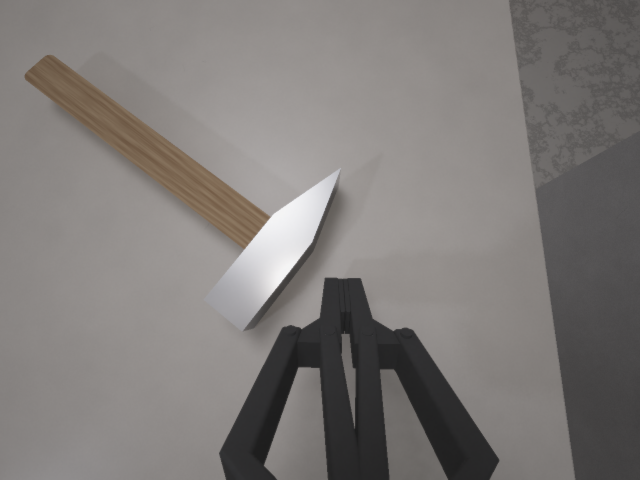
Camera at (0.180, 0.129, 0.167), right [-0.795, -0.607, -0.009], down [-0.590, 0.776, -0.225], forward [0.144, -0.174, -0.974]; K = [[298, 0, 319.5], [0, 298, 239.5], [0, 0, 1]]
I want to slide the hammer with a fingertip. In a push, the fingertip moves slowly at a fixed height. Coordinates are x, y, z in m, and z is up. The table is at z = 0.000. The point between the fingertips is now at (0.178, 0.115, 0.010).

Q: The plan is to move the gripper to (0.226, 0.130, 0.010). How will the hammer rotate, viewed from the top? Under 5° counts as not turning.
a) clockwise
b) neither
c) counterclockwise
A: a

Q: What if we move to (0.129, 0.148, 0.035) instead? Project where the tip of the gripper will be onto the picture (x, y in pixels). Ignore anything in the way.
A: (396, 426)
